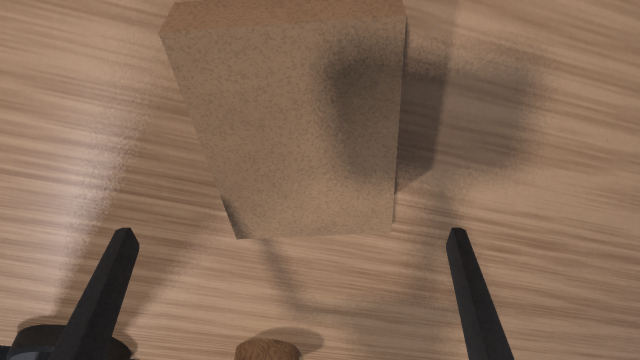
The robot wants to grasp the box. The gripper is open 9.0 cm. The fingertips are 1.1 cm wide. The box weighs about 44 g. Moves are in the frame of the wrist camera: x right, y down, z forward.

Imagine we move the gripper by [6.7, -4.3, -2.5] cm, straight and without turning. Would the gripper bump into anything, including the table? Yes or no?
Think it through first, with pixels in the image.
Path of the gripper's tip: [291, 236] to [576, 63]
Height above the table: 7.3 cm to 5.7 cm
Nothing is in the way.
Answer: No

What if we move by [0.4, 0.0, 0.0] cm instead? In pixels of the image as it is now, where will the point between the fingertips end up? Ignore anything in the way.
[305, 236]

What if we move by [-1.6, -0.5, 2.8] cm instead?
[250, 212]

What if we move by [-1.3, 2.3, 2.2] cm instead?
[255, 296]

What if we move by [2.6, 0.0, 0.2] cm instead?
[382, 235]

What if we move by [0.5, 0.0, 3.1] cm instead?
[310, 225]

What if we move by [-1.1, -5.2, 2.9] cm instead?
[265, 79]

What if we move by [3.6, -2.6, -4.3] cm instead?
[469, 129]
